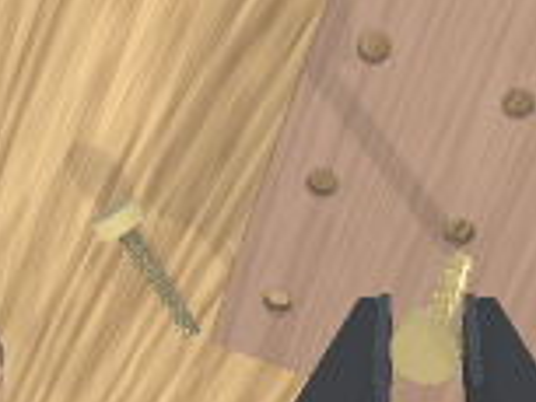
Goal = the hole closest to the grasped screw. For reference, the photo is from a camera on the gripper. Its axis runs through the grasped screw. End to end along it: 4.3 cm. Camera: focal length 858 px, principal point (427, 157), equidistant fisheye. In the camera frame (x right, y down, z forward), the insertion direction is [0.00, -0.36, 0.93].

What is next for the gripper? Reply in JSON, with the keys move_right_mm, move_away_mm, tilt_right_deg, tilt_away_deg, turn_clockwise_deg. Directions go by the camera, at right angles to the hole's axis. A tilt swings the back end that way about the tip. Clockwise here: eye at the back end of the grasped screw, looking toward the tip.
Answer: {"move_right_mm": 0.3, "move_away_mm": -6.3, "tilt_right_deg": 11, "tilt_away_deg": 5, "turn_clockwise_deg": 0}
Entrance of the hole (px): (458, 234)
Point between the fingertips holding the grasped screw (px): (427, 330)
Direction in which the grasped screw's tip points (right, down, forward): [0.19, -0.29, 0.94]
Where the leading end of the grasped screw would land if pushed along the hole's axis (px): (459, 257)
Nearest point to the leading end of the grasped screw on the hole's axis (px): (459, 239)
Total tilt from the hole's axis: 12°
